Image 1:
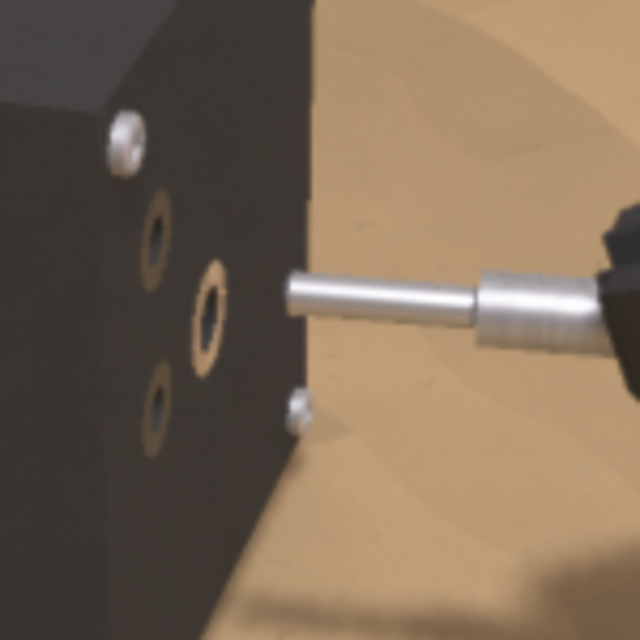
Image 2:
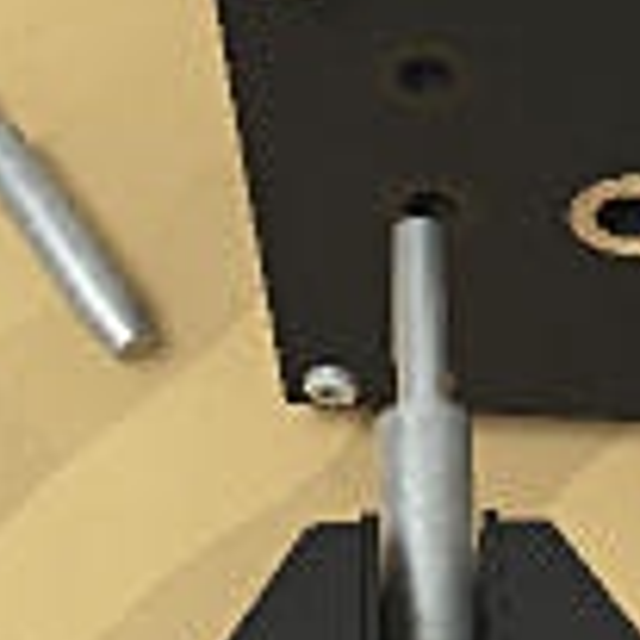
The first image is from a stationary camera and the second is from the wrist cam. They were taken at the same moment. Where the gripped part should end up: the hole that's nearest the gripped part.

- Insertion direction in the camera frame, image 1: [-0.95, -0.16, 0.27]
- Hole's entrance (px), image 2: (425,76)
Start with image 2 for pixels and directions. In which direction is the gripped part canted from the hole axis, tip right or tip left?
Left
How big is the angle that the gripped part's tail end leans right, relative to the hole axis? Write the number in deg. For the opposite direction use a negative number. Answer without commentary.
+6
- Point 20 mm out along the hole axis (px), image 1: (365,267)
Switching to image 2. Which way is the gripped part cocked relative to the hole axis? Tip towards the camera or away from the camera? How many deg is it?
Away, 1°
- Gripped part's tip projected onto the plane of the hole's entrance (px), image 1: (156,275)
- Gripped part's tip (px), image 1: (285,292)
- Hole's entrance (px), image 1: (155,240)
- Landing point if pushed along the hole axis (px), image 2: (428,105)
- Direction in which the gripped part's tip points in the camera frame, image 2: [-0.01, -0.88, 0.47]
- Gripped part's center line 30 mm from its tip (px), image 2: (428,569)
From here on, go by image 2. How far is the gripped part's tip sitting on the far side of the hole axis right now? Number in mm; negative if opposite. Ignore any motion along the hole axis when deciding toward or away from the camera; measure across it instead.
+4
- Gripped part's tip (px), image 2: (418,226)
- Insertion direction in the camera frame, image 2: [0.08, -0.88, 0.46]
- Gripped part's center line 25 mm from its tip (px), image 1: (556,314)
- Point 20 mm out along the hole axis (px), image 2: (407,279)
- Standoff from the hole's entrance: 12 mm
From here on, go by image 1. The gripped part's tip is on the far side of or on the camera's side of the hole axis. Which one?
Far side
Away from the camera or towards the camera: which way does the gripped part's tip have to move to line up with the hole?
Towards
